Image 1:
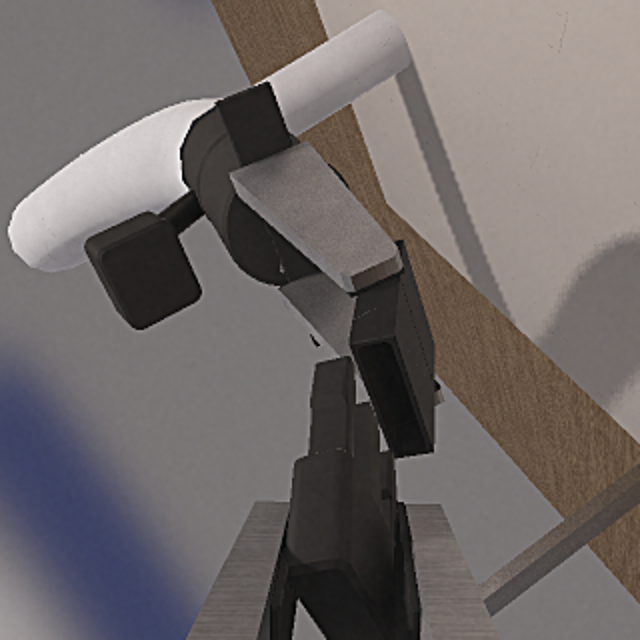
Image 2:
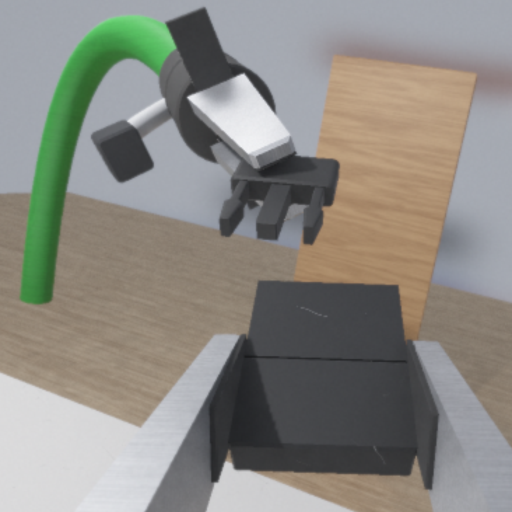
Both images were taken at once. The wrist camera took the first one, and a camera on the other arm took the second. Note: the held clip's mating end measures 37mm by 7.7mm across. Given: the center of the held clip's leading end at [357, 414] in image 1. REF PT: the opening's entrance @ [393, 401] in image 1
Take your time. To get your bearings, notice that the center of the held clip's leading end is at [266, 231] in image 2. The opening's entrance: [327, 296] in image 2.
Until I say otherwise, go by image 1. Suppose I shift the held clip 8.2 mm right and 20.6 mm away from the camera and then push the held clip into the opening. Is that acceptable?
No. Swing the held clip's back end 5° left and 4° toward the camera, pivoting on its leading end. Then make that move, and guide it straight in.

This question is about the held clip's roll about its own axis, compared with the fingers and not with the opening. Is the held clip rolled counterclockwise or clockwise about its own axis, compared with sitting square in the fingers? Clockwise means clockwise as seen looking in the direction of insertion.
counterclockwise

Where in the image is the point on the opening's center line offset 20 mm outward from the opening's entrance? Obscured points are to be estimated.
[389, 454]

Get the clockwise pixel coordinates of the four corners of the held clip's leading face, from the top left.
[314, 363], [350, 355], [395, 460], [363, 466]

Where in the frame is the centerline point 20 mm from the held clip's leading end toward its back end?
[356, 489]

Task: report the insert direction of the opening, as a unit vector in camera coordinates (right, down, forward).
[0.07, -0.58, 0.81]

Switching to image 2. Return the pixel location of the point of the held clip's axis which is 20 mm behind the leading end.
[277, 202]

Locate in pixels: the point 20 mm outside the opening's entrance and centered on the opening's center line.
[329, 253]

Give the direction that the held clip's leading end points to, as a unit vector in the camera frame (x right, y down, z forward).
[-0.12, 0.59, -0.80]

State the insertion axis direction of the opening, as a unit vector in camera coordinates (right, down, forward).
[-0.02, 0.64, -0.77]

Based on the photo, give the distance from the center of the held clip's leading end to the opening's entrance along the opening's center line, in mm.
30.0

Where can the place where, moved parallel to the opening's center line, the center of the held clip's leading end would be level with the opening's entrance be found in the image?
[254, 293]

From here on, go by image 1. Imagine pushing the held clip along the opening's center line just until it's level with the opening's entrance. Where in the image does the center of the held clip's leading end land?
[368, 335]
